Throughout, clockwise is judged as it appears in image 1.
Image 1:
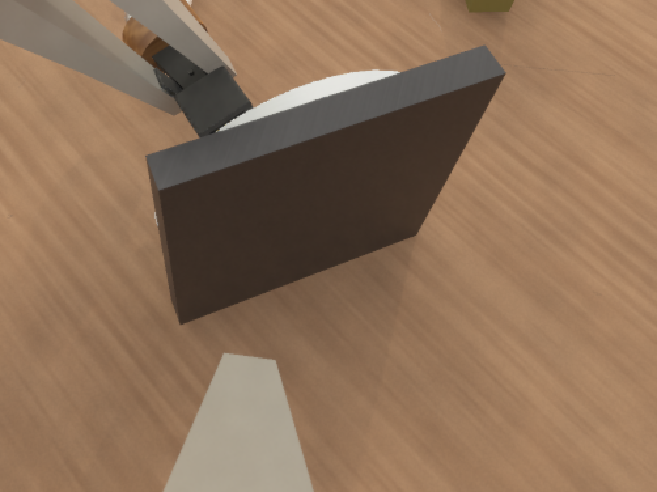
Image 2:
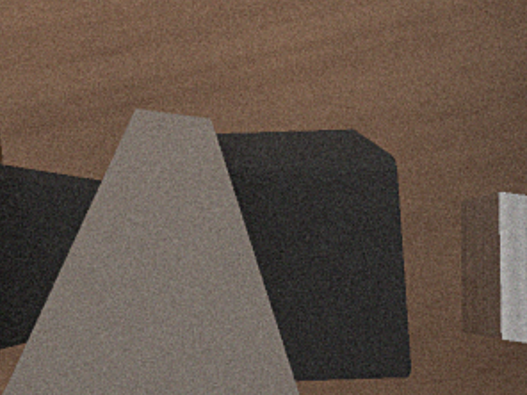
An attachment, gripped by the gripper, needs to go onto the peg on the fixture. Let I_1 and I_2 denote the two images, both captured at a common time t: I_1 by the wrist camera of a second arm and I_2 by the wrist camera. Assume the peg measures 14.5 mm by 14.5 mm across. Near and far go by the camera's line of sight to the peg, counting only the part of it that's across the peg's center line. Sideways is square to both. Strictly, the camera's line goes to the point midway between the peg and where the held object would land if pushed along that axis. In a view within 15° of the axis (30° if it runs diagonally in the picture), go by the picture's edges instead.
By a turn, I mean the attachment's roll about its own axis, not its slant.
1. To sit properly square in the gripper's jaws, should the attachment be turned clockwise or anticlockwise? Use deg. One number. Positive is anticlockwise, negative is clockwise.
14
